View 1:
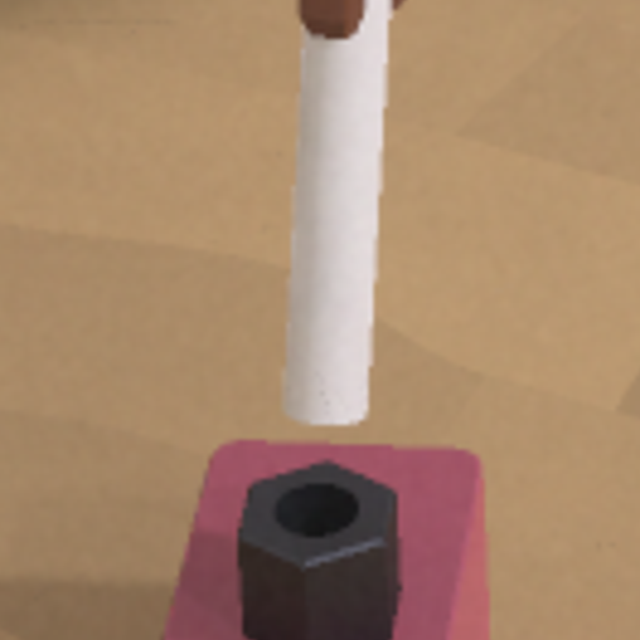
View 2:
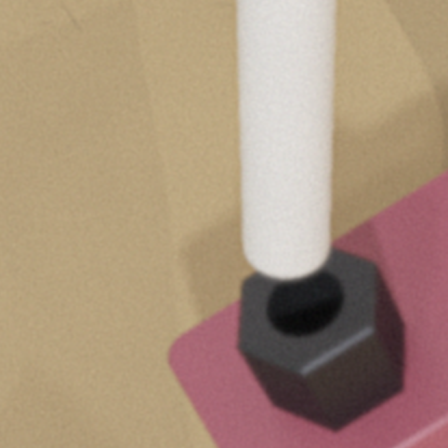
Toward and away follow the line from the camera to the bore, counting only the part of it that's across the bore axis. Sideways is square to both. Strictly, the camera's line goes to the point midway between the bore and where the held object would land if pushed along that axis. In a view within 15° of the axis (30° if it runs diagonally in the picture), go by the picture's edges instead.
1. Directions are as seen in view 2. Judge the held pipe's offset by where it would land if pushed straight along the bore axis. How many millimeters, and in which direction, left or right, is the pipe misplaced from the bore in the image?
1.1 mm, right
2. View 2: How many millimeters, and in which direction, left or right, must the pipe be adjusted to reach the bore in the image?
1.1 mm, left
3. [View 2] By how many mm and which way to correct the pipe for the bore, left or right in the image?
1.1 mm left
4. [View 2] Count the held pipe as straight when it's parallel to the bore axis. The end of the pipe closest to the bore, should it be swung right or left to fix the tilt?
It should be swung right.
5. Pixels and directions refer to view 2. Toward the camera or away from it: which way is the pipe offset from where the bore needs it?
Toward
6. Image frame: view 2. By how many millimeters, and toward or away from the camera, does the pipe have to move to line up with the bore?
1.1 mm away from the camera.
